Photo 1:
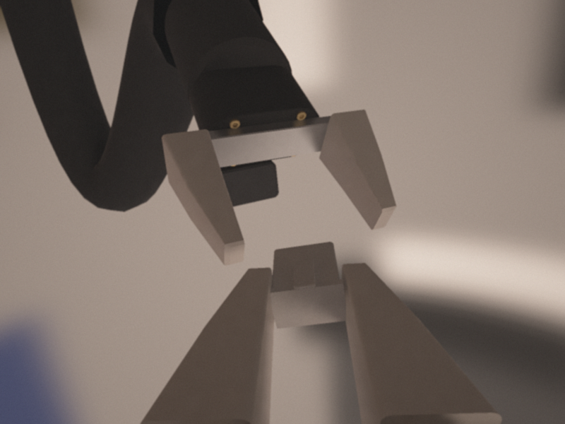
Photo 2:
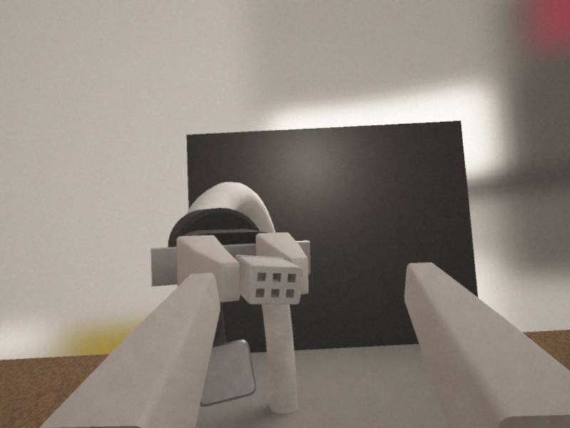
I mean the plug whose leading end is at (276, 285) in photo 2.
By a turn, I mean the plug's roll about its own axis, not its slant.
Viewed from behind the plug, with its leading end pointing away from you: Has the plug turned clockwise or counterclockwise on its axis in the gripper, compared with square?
Counterclockwise

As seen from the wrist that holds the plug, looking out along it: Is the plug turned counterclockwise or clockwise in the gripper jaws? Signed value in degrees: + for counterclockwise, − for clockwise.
6

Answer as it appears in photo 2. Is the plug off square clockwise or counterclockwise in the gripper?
Clockwise
